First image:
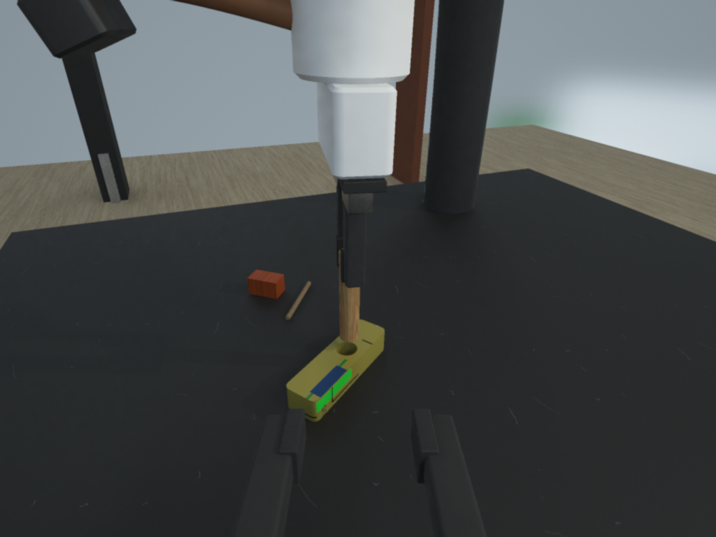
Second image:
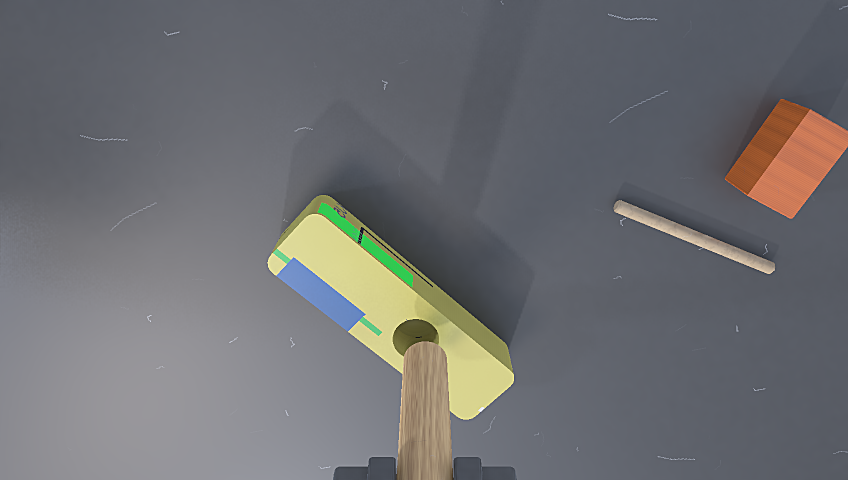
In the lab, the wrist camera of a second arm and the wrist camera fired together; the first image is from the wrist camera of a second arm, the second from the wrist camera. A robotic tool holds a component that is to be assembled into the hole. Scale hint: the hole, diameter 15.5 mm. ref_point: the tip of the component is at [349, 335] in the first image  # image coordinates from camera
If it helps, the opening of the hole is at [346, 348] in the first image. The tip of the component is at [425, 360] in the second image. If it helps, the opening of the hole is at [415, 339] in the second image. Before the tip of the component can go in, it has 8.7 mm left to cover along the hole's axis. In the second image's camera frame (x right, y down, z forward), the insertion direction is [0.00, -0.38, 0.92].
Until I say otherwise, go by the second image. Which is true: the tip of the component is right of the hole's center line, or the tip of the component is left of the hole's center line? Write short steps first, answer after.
Tip at [425, 360], hole at [415, 339]
Gap along the axis ≈ 8.7 mm
Pushed straight in, it lands at [425, 345]
Its miss has a component of 9.4 px right
Scale that way ≈ 3.02 px/mm
Offset = 9.4 / 3.02 = 3.1 mm
Answer: right

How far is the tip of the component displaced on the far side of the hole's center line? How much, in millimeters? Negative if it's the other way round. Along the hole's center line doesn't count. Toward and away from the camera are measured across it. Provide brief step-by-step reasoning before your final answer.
The second image: tip at [425, 360], hole at [415, 339]
The first image: tip at [349, 335], hole at [346, 348]
Let g be the gap along the axis, d the offset away from the second image's camera, and s the offset to the right in the second image
s ≈ 3.1 mm
In the second image it looks 6.5 mm out along the axis: 0.51 g + 0.86 d - 0.01 s = 6.5
In the first image it looks 8.9 mm out along the axis: 0.77 g + 0.09 d + 0.64 s = 8.9
Solving: g = 8.7 mm, d = 2.4 mm
Answer: 2.4
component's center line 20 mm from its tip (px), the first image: [349, 313]
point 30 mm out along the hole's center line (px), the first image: [346, 314]
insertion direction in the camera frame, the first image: [-0.02, 0.87, 0.49]
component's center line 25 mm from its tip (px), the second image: [425, 408]
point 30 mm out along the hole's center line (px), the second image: [414, 393]
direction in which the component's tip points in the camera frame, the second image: [0.00, -0.38, 0.93]
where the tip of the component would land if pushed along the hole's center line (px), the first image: [349, 345]

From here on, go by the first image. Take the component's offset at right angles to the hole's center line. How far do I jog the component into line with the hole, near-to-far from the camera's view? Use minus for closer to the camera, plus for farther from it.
-3.5 mm
